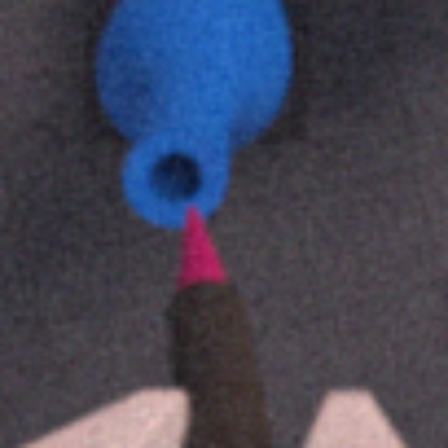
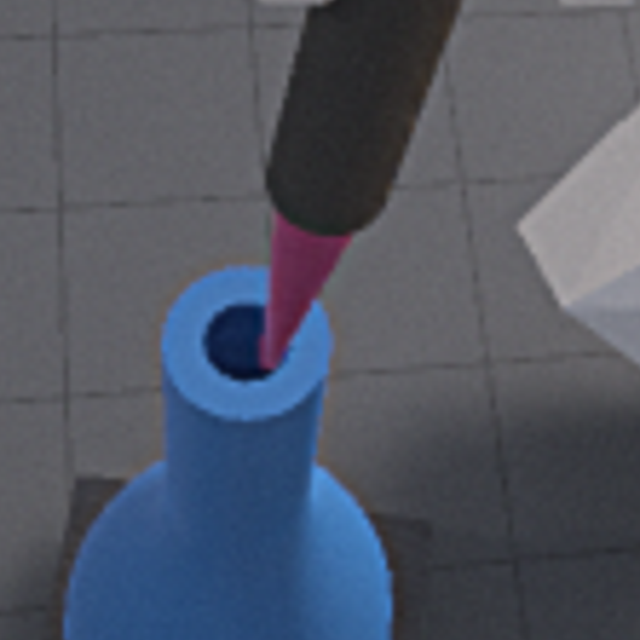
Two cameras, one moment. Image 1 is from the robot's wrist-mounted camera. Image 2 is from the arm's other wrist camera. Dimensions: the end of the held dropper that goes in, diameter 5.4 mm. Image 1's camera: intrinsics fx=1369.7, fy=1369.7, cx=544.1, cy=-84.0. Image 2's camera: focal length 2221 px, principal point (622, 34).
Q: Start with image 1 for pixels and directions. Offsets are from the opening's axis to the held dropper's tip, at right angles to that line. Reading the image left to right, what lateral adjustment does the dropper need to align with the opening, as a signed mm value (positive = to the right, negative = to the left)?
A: -2 mm

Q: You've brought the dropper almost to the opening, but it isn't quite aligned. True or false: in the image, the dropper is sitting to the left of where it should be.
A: False

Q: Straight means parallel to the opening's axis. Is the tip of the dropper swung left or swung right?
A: It's swung left.

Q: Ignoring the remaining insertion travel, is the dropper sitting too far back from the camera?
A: Yes.

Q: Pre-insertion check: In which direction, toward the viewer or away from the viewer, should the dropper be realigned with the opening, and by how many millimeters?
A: Toward the viewer, 2 mm

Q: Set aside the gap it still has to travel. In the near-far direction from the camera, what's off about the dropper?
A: It's too far from the camera.
